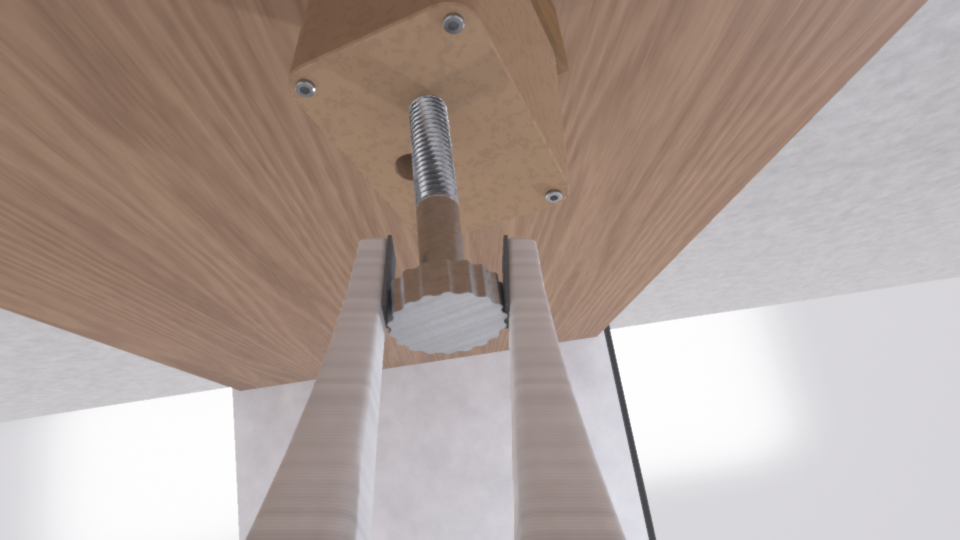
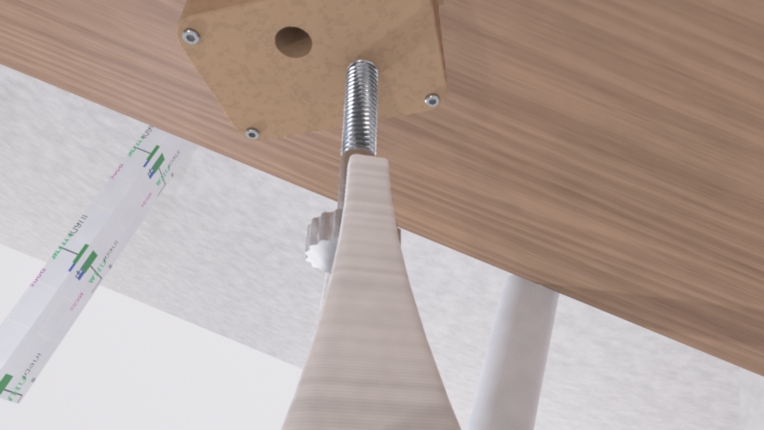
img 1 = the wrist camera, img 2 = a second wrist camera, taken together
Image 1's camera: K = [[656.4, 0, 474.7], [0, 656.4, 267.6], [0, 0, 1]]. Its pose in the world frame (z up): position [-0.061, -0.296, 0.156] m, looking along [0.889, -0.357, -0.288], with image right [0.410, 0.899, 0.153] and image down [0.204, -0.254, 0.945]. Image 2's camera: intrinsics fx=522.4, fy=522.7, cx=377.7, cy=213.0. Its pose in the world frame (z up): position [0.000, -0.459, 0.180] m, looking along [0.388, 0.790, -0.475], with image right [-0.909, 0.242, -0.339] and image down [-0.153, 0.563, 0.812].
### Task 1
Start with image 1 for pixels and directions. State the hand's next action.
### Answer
Tilt the gripped screw's rear end 5.9 degrees to the left, pivoting on its tip. Move the gripped screw 2.7 mm to the left and 22.3 mm away from the viewer. Then slide it straight in.
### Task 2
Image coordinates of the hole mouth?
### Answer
(413, 167)
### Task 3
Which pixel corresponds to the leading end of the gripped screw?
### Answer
(428, 109)
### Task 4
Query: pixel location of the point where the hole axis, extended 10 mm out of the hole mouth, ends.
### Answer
(411, 193)
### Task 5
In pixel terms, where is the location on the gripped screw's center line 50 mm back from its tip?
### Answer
(442, 267)
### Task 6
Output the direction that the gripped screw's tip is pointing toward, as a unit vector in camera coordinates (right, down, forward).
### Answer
[-0.10, -0.81, 0.58]
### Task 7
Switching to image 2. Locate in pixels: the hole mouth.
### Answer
(293, 42)
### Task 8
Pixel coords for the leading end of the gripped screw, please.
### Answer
(362, 70)
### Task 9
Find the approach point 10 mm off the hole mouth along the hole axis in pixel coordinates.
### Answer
(290, 64)
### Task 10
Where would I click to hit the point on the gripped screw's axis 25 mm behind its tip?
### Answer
(359, 134)
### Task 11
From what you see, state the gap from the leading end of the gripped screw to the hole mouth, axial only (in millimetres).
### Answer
0.6 mm
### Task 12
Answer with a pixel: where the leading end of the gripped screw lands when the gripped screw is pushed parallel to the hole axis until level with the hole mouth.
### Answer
(362, 69)
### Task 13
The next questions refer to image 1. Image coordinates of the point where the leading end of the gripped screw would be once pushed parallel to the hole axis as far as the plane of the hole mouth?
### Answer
(428, 107)
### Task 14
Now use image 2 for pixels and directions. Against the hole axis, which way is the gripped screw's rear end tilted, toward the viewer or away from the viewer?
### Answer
away
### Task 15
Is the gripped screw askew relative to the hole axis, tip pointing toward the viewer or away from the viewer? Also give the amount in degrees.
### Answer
toward, 5.9 degrees
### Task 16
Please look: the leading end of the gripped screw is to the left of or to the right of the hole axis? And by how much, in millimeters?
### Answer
right, 21.5 mm
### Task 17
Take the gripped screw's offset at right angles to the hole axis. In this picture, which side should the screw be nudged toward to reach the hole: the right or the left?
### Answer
It should be nudged toward the left.
